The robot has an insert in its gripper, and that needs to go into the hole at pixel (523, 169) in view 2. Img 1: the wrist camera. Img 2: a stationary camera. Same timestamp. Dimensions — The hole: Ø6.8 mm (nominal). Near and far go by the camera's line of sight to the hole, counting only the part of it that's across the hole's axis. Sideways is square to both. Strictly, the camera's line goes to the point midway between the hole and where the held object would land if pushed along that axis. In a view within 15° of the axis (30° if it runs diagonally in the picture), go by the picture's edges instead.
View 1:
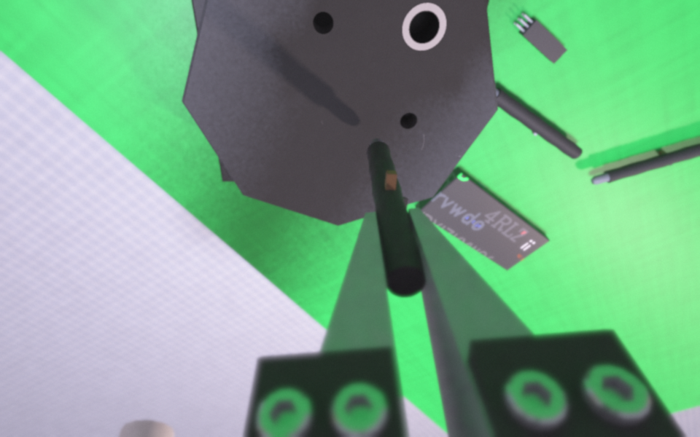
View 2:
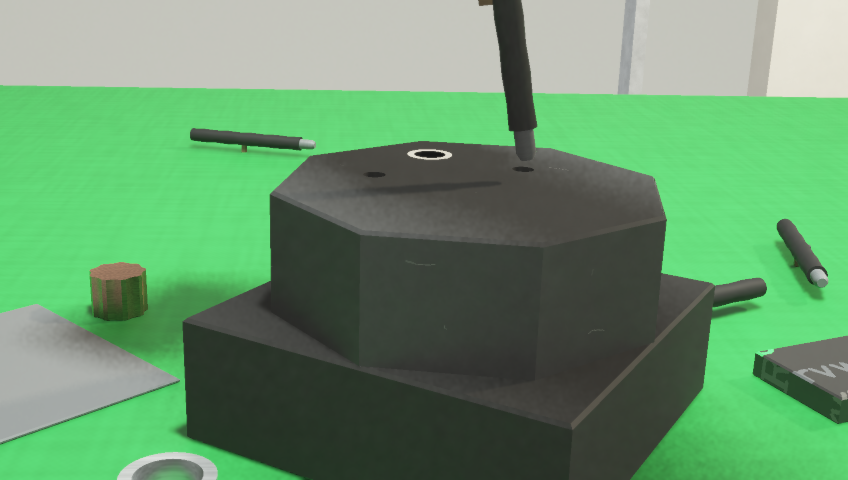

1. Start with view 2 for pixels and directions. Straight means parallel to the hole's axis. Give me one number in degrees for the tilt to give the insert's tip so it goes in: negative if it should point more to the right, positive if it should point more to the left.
+10°

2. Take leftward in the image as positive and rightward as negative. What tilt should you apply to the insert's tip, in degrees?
10°

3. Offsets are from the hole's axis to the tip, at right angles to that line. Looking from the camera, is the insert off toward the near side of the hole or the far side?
Near side

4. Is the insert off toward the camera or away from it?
toward
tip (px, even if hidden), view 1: (376, 144)
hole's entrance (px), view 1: (408, 120)
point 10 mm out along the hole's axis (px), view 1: (413, 133)
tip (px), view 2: (527, 159)
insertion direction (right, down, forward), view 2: [-0.03, 0.95, 0.30]
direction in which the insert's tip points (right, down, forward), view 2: [0.15, 0.95, 0.28]
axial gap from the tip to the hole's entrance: 6.5 mm
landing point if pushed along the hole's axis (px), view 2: (525, 180)
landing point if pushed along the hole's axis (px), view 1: (374, 136)

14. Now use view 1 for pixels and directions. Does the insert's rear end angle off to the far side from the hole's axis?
no

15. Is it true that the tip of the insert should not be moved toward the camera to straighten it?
No

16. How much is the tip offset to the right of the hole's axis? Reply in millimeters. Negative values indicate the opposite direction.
-14.1
